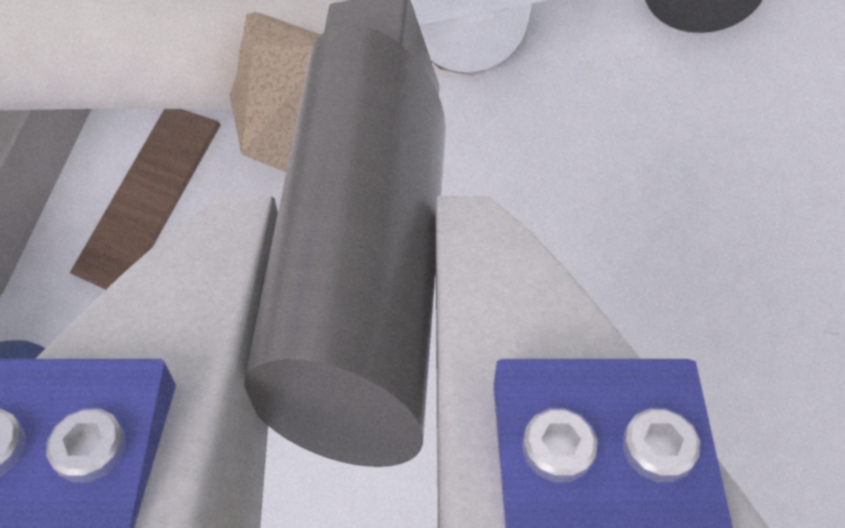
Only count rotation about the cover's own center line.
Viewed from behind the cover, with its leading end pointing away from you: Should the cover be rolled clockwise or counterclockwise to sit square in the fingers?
Clockwise

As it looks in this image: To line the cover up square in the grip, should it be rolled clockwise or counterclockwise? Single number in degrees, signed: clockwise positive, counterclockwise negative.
+14.9
